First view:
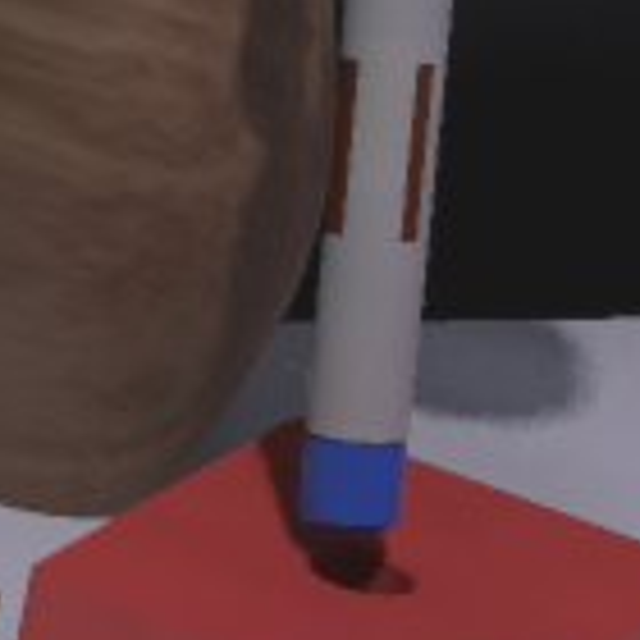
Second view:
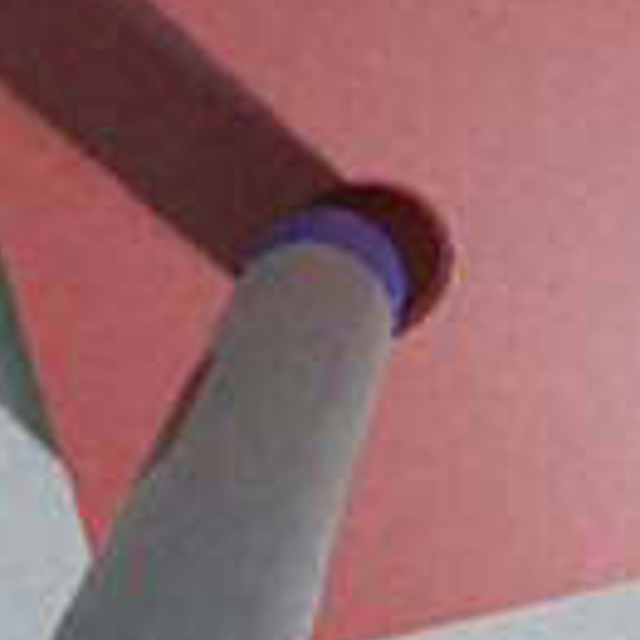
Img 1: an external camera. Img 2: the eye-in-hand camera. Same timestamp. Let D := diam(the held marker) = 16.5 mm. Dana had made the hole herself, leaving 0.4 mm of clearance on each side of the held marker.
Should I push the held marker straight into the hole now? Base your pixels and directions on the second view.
Not yet. Swing the held marker's rear end 10.3° right and 8.8° farther from the camera, pivoting on its leading end. Move the held marker 4.5 mm right and 1.7 mm farther from the camera. Then slide it straight in.
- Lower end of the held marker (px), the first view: [348, 522]
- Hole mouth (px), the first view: [362, 568]
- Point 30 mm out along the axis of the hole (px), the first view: [402, 398]
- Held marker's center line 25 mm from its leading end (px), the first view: [363, 369]
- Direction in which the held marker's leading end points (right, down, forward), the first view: [-0.07, 0.97, 0.24]
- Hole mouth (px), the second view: [363, 261]
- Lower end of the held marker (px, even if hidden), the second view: [325, 281]
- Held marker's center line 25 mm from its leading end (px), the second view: [296, 354]
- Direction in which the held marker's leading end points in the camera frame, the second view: [0.17, -0.29, 0.94]
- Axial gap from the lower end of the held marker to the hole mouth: 6.2 mm
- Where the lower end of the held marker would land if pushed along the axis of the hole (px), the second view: [319, 260]
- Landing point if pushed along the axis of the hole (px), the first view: [340, 556]
